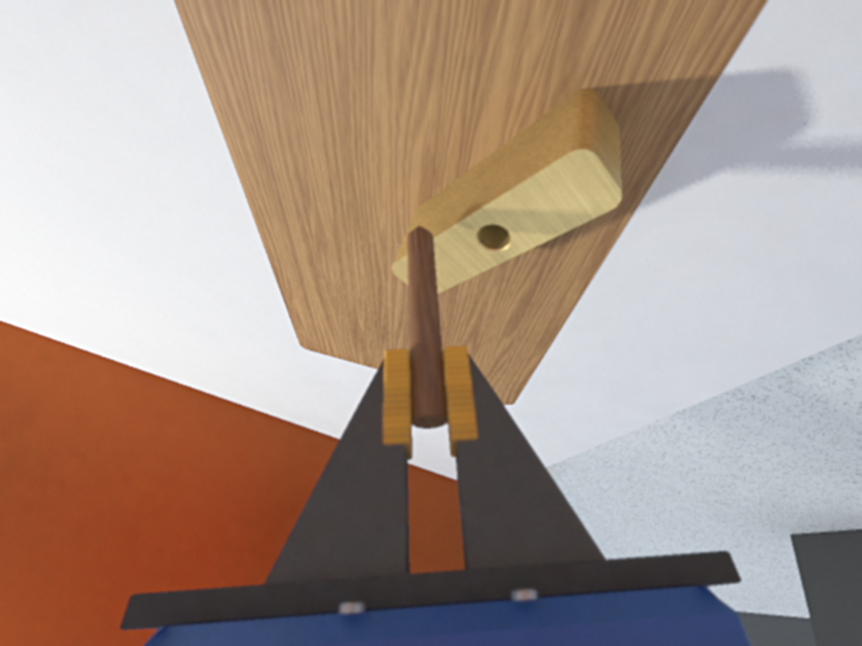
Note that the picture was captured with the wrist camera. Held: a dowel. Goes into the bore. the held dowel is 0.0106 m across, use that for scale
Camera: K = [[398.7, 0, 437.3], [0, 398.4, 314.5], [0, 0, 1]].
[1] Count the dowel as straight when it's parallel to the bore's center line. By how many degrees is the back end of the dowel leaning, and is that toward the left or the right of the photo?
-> 17°, toward the right.
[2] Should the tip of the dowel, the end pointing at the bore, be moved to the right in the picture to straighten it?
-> Yes
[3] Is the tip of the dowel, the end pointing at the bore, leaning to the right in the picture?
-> No
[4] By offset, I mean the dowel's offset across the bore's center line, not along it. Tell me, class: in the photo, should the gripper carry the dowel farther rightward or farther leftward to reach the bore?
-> It should carry it farther rightward.
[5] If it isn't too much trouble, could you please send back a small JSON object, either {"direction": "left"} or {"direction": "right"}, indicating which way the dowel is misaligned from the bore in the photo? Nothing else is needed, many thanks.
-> {"direction": "left"}
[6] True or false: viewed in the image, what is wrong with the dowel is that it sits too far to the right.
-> False
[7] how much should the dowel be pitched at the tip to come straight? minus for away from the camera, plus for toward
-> +4°
